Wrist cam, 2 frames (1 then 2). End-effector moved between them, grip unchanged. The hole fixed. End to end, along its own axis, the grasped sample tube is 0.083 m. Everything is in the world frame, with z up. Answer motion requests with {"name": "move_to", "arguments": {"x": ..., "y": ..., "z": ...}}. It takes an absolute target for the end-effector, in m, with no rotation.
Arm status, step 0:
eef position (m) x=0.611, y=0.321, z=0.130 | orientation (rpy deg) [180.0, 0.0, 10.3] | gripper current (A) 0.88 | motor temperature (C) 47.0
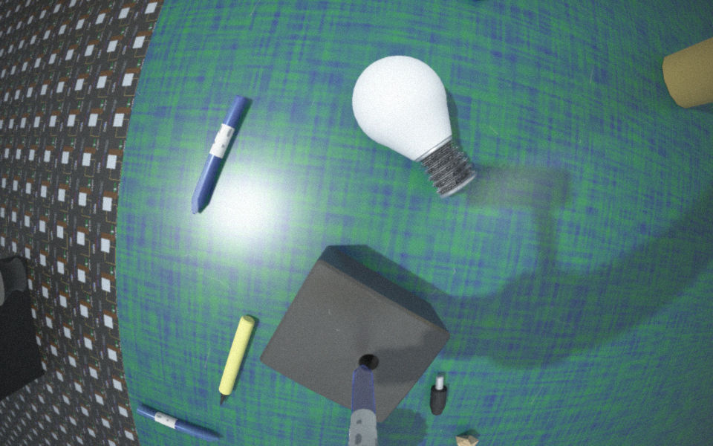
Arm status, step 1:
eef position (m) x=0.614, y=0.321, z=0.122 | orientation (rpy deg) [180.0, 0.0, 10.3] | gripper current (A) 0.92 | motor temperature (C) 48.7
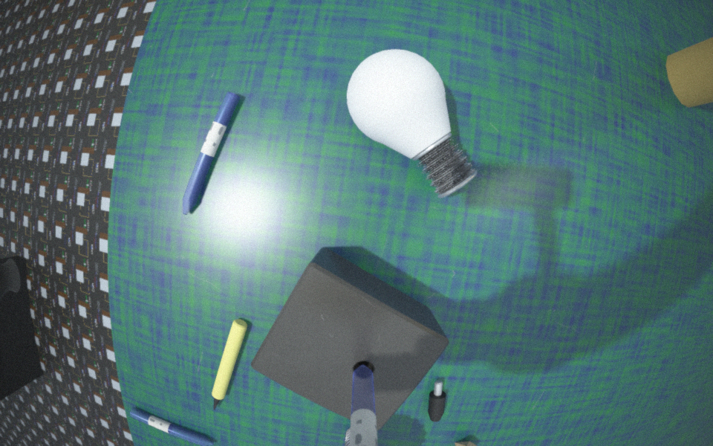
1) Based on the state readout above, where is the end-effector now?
x=0.614, y=0.321, z=0.122
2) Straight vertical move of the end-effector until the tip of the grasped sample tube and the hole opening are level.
{"name": "move_to", "arguments": {"x": 0.614, "y": 0.321, "z": 0.122}}
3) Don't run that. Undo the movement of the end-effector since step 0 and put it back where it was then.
{"name": "move_to", "arguments": {"x": 0.611, "y": 0.321, "z": 0.130}}
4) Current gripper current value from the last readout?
0.92 A
